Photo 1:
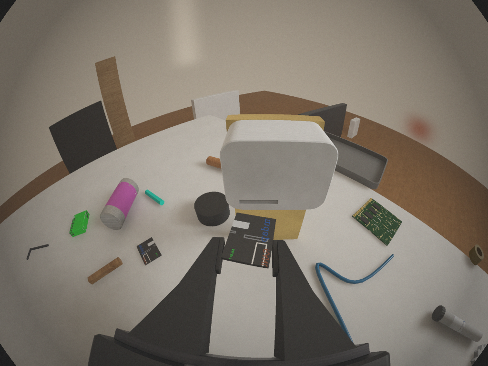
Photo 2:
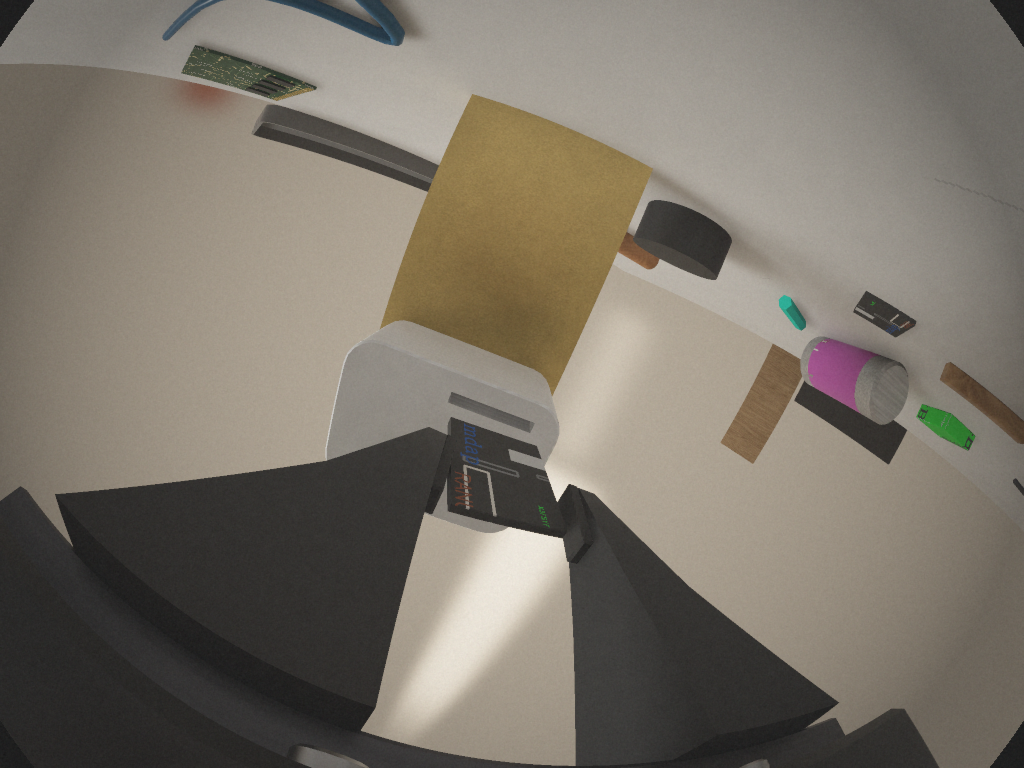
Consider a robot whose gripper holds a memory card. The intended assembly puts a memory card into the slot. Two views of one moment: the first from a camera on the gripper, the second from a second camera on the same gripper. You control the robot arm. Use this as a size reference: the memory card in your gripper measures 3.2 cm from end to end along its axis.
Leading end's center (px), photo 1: [256, 216]
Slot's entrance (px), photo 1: [258, 202]
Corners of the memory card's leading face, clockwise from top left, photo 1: [236, 212], [276, 218], [275, 221], [236, 214]
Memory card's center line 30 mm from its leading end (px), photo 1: [245, 260]
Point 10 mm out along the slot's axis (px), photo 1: [258, 213]
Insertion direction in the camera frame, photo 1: [0.06, -0.62, 0.78]
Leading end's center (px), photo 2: [493, 434]
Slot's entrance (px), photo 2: [491, 412]
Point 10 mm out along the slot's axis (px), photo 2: [489, 428]
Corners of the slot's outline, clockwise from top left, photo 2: [451, 391], [535, 423], [530, 433], [447, 402]
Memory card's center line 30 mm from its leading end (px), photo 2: [509, 516]
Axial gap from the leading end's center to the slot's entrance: 12.7 mm
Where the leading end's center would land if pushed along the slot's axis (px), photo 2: [495, 414]
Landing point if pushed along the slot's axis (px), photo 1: [256, 201]

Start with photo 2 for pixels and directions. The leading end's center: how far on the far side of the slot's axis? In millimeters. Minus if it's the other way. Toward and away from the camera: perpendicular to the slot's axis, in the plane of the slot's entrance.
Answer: 0.4

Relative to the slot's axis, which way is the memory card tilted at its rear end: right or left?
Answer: Right

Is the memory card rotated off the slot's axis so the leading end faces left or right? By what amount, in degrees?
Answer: Left, 9°

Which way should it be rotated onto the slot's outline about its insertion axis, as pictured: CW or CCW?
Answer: CCW

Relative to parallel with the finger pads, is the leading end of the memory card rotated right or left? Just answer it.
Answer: Left

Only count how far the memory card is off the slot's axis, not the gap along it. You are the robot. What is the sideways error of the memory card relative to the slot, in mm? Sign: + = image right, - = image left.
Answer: +1.2 mm

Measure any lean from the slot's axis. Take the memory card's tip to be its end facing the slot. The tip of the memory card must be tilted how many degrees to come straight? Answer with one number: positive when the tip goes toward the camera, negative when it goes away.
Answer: -4°
